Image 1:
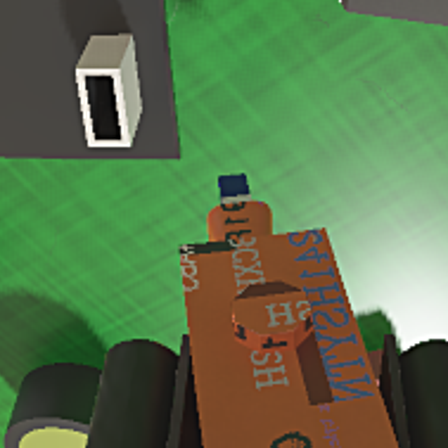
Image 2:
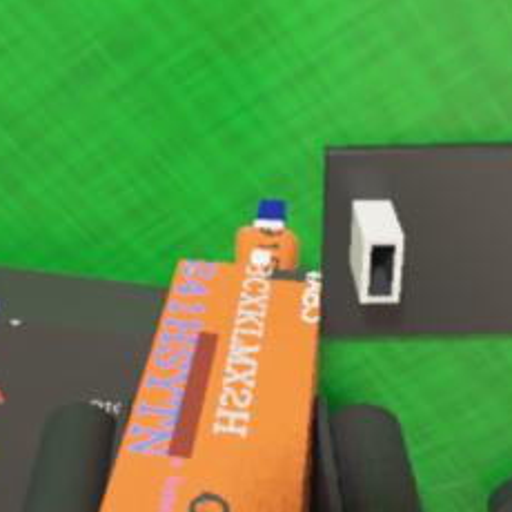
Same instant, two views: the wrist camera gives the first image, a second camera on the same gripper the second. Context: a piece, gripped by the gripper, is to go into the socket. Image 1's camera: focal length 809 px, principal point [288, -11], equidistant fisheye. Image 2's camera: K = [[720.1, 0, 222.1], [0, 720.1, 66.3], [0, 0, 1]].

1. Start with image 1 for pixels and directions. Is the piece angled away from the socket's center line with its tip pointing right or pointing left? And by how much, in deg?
left, 9°
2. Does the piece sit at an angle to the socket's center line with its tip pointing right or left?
left
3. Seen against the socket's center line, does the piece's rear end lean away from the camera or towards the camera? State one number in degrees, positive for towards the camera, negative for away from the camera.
4
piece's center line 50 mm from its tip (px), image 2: [230, 477]
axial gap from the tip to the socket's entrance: 5.5 mm
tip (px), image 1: [233, 201]
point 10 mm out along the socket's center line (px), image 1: [91, 140]
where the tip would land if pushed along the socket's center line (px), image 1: [235, 182]
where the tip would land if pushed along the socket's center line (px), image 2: [272, 207]
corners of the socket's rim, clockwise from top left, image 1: [83, 75], [112, 74], [122, 140], [94, 140]
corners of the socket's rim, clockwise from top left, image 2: [370, 243], [396, 243], [392, 296], [367, 297]
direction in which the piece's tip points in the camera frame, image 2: [0.17, -0.42, 0.89]
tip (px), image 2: [274, 224]
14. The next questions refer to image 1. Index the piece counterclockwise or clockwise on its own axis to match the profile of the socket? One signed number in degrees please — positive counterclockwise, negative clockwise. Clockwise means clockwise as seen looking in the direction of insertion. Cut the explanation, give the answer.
0
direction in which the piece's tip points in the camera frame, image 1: [-0.17, -0.35, 0.92]
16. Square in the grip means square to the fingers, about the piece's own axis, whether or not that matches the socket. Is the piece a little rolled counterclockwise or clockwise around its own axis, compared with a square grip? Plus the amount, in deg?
counterclockwise, 2°
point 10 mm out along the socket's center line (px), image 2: [392, 305]
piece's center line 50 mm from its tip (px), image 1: [280, 429]
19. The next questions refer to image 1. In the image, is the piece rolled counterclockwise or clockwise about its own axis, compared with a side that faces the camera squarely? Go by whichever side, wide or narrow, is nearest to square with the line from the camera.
clockwise
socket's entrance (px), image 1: [103, 108]
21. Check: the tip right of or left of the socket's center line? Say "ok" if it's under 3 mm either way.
right
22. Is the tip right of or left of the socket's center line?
right
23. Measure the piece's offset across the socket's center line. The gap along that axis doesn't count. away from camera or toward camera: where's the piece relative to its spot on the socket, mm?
away from camera, 8.8 mm
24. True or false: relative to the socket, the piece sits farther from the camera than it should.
True
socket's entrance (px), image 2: [381, 270]
